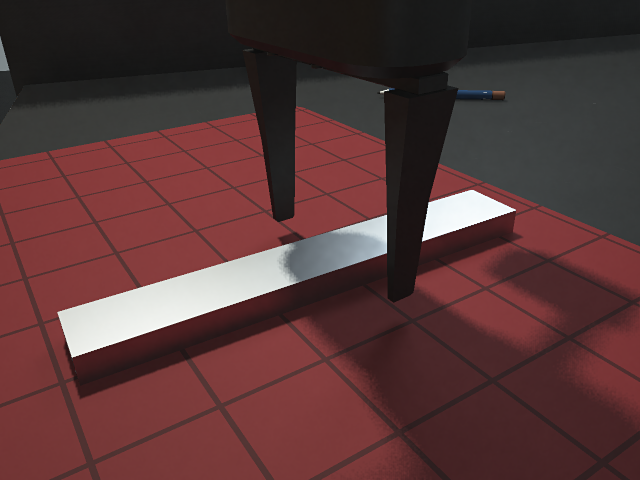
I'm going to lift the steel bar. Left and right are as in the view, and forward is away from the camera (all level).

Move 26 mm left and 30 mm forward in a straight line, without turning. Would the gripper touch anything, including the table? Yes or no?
Yes
